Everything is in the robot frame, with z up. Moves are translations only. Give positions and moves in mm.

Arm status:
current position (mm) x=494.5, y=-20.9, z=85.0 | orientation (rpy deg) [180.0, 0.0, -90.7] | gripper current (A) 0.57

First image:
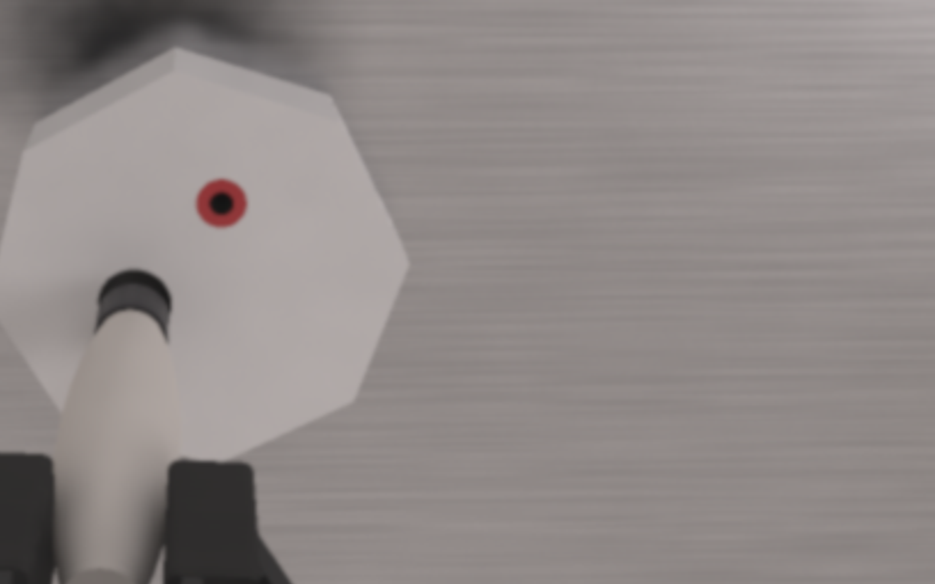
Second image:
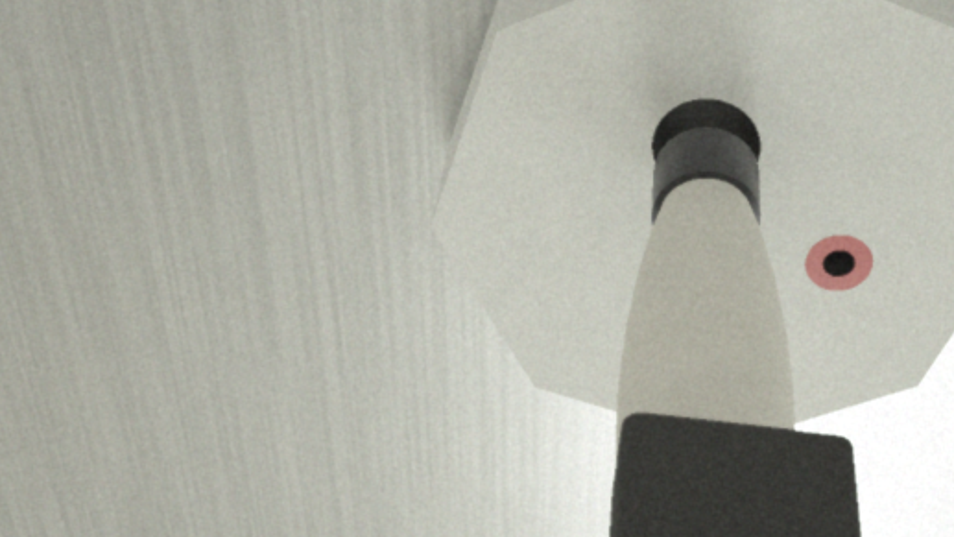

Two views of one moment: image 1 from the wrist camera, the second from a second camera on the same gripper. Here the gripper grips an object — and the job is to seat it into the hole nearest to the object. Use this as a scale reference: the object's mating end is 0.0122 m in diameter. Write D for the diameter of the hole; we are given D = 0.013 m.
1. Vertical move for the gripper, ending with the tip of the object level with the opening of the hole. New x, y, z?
x=494.5, y=-20.9, z=79.9

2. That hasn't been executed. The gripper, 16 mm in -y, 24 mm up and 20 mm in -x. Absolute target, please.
x=474.5, y=-36.9, z=109.0

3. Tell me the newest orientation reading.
[180.0, 0.0, -90.7]
